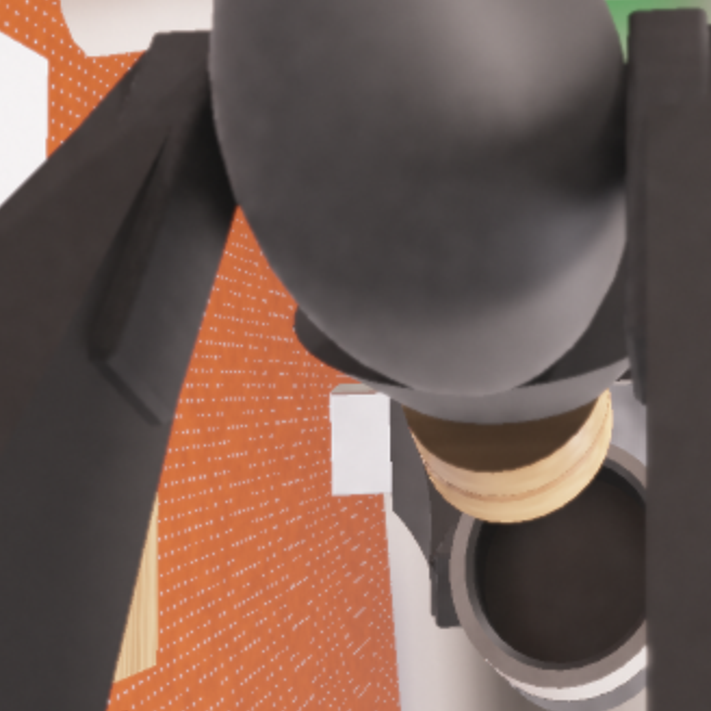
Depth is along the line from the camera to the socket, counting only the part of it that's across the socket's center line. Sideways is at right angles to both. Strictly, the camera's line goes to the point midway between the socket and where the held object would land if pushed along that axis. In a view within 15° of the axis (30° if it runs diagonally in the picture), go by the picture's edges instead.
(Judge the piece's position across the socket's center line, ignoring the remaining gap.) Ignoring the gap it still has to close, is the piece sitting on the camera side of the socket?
No
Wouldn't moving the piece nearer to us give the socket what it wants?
Yes
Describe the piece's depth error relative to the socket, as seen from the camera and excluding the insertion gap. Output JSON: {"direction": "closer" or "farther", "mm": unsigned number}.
{"direction": "farther", "mm": 6}
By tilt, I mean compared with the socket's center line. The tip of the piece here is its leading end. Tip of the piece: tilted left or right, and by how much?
Left by 4°
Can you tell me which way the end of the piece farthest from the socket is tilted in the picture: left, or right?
Right
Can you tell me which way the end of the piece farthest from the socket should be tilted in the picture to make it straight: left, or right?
Left
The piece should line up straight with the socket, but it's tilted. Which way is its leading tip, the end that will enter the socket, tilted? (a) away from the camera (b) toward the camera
b
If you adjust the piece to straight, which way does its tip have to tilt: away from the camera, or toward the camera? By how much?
Away from the camera, 7 degrees
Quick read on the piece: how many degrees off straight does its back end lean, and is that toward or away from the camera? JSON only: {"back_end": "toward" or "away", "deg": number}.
{"back_end": "away", "deg": 7}
